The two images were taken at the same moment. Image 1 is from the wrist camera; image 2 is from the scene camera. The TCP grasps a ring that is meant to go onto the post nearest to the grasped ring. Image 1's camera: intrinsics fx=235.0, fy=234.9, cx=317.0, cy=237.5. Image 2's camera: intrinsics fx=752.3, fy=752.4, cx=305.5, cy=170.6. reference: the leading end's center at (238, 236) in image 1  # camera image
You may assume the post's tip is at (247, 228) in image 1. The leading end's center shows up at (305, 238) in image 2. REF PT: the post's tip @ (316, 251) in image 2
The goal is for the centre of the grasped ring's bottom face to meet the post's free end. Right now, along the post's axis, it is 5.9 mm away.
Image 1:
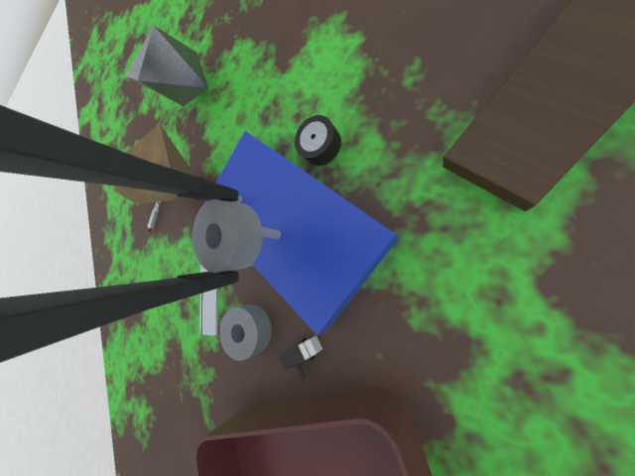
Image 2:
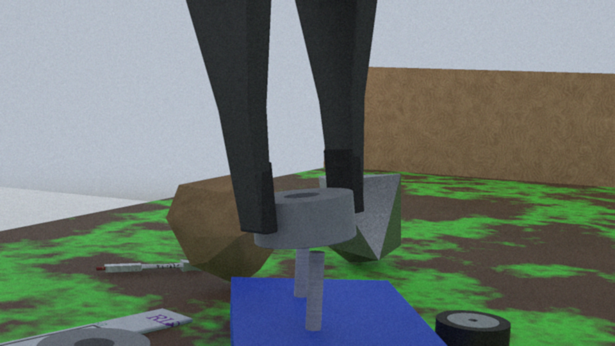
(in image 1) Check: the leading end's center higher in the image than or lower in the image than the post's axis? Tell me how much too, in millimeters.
Lower, 5.7 mm

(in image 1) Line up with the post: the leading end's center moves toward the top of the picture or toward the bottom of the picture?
Up

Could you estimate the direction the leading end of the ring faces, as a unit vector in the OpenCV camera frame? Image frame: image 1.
[0.52, 0.00, 0.85]

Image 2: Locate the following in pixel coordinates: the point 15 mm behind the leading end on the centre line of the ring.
(302, 202)

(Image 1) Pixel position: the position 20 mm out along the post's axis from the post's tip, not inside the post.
(222, 223)

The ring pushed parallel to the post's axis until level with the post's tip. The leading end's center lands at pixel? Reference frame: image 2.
(304, 252)

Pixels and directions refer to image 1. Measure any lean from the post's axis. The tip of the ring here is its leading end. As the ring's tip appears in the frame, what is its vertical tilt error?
Tip tilted up

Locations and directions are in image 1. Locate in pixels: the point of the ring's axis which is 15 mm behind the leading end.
(217, 236)

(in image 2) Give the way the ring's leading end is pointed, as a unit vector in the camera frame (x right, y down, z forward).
[0.09, 0.99, 0.10]

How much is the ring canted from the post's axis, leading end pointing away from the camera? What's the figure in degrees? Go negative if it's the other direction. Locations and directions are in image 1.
-4

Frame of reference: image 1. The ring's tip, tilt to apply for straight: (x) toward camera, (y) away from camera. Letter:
y

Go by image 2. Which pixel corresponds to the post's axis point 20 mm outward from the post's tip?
(319, 203)

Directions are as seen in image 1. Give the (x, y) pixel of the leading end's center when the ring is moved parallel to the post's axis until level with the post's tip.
(245, 237)
